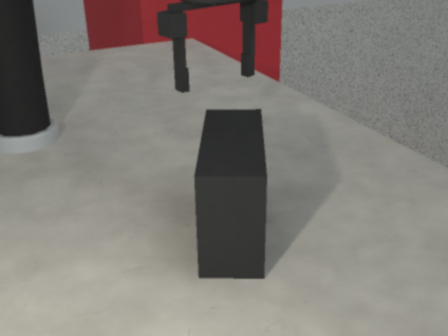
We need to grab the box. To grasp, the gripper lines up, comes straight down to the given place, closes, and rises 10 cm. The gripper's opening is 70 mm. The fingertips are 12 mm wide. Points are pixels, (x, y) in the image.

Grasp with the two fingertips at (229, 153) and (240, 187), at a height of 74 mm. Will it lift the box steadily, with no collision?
No.
